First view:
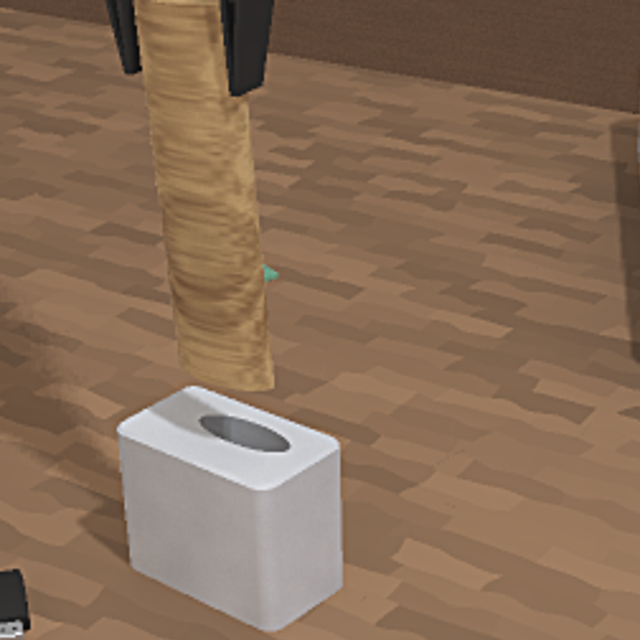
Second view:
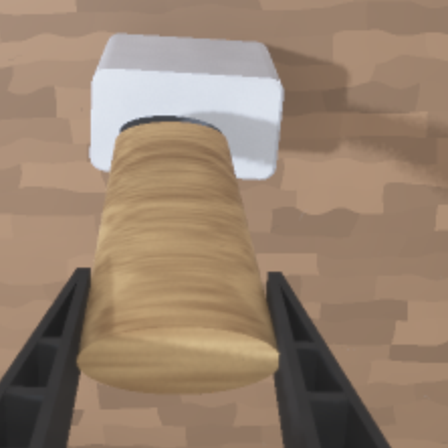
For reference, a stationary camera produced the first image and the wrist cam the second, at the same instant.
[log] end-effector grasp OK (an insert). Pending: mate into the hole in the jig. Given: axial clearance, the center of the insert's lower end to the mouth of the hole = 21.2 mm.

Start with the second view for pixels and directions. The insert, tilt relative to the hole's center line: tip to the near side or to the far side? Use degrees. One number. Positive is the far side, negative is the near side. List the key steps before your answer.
Tip at x=171, y=142
50 mm back along its center line: x=174, y=215
If it were straight, that would be at x=167, y=221
The difference has a component of 5.9 px to the near side
At about 3.92 px/mm, that's 5.9 / 3.92 = 1.5 mm
Its rear end leans asin(1.5 / 50) = 2° that way, so its tip points to the far side
Answer: +2

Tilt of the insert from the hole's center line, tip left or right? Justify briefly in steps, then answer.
Tip at x=171, y=142
50 mm back along its center line: x=174, y=215
If it were straight, that would be at x=167, y=221
The difference has a component of 6.5 px right
At about 4.31 px/mm, that's 6.5 / 4.31 = 1.5 mm
Its rear end leans asin(1.5 / 50) = 2° that way, so its tip points left
Answer: left

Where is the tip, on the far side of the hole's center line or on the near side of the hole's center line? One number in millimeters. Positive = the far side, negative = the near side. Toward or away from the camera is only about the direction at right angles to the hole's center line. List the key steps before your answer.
The second view: tip at x=171, y=142, hole at x=171, y=134
The first view: tip at x=226, y=374, hole at x=244, y=433
Let g be the gap along the axis, d the offset away from the second view's camera, and s the offset to the right in the second view
s ≈ 0.1 mm
In the second view it looks 2.2 mm out along the axis: 0.36 g + 0.93 d = 2.2
In the first view it looks 16.6 mm out along the axis: 0.88 g + 0.35 d + 0.33 s = 16.6
Solving: g = 21.1 mm, d = -5.8 mm
Answer: -5.8
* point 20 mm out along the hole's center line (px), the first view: x=240, y=370
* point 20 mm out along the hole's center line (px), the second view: x=170, y=158
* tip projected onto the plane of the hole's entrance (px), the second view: x=172, y=118
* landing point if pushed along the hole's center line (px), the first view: x=230, y=440

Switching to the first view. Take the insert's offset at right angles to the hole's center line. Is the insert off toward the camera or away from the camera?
toward the camera

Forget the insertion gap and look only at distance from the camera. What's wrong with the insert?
Too close to the camera.

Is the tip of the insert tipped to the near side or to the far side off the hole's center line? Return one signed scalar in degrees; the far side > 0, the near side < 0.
0

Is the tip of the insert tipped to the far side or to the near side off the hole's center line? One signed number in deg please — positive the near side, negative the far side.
0
